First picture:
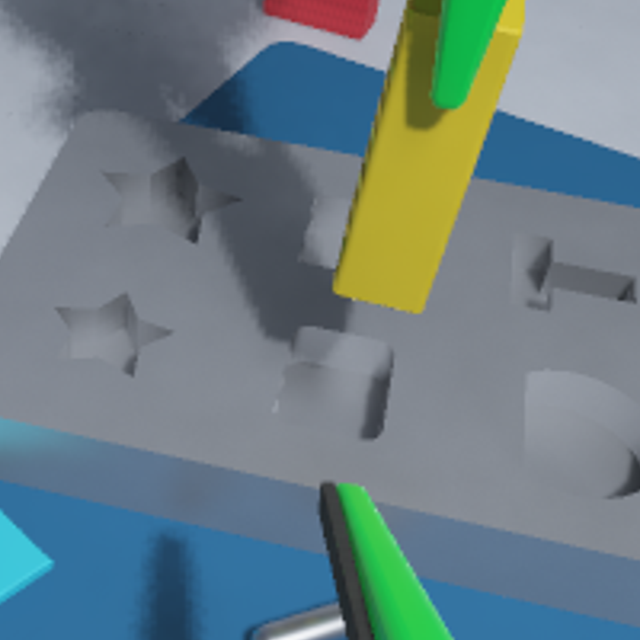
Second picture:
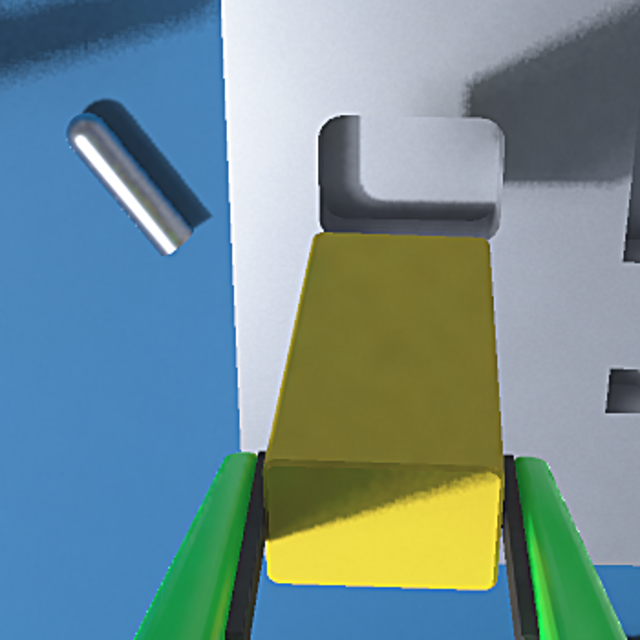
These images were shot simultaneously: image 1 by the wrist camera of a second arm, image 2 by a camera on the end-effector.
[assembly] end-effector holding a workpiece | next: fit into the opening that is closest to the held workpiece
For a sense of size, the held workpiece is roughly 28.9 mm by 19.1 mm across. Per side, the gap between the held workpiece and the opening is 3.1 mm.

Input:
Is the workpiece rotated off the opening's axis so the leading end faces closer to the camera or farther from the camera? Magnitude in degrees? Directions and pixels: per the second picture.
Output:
3° closer
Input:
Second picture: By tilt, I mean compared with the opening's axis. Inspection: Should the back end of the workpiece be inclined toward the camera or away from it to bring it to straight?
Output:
The back end should be inclined 3° toward the camera.
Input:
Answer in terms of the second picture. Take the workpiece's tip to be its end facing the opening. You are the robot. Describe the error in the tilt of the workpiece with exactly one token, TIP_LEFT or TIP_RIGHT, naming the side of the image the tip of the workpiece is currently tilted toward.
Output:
TIP_RIGHT
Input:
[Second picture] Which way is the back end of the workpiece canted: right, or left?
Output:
It's canted left.
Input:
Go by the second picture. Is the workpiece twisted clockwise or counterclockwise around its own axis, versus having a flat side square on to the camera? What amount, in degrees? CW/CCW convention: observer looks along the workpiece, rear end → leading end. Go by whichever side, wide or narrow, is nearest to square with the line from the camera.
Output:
3° counterclockwise
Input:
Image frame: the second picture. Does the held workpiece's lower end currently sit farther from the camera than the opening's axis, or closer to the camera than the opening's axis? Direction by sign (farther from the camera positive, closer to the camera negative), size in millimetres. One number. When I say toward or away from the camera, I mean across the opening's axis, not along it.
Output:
4.2
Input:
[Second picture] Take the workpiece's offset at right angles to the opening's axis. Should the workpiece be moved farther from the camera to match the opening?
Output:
No
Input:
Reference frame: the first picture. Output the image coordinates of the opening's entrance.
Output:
(336, 380)
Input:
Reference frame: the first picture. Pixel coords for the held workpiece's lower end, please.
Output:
(383, 261)
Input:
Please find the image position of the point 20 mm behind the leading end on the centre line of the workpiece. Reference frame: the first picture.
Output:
(407, 186)
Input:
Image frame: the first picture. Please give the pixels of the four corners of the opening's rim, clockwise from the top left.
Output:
(295, 322), (396, 343), (380, 444), (270, 420)
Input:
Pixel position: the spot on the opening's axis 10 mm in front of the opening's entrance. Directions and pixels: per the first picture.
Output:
(343, 350)
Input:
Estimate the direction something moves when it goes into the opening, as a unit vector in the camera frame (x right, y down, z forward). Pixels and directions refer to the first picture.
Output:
[-0.06, 0.71, 0.70]
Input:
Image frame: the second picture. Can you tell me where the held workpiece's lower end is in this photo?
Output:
(400, 285)
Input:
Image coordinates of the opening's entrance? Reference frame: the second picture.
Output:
(410, 181)
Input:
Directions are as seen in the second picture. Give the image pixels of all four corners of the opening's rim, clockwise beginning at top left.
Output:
(317, 114), (506, 118), (499, 244), (319, 241)
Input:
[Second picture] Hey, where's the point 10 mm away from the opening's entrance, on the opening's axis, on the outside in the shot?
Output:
(411, 200)
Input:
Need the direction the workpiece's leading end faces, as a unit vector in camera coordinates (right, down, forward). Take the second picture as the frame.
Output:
[0.02, -0.50, 0.86]
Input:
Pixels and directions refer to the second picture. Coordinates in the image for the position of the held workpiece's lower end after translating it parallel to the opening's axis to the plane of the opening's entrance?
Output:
(400, 202)
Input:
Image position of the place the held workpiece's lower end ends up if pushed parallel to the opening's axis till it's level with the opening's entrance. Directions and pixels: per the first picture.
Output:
(352, 389)
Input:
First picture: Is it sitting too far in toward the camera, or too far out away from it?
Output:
Too far in toward the camera
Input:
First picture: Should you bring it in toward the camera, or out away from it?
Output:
Out away from it
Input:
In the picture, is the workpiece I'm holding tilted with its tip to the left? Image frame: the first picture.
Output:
Yes
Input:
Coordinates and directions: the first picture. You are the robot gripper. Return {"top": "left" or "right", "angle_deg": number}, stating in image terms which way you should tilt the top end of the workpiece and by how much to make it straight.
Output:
{"top": "left", "angle_deg": 3}
